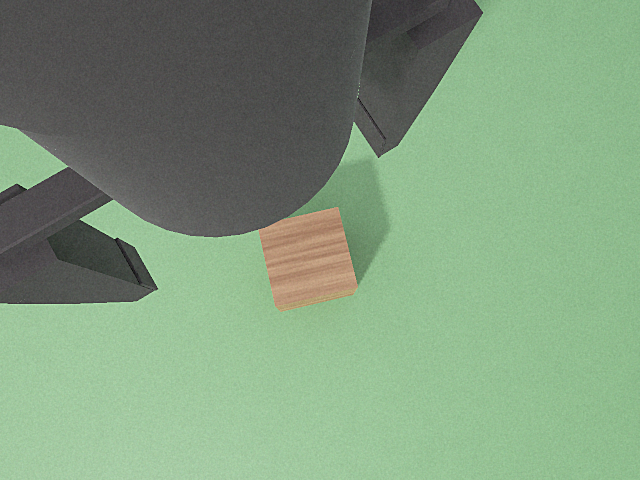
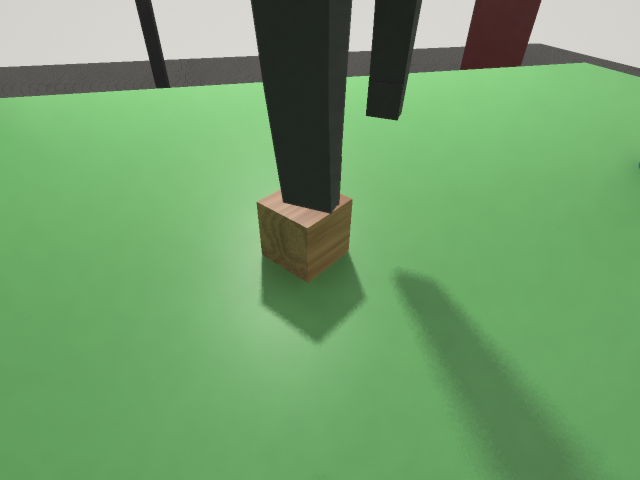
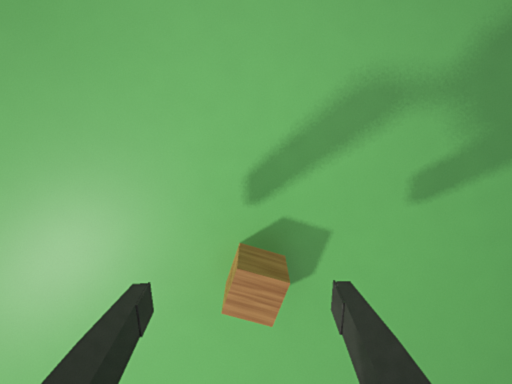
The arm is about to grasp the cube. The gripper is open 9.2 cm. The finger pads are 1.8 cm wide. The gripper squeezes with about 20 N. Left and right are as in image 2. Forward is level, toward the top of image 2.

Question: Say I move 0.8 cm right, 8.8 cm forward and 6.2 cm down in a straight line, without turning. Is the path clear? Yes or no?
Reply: No
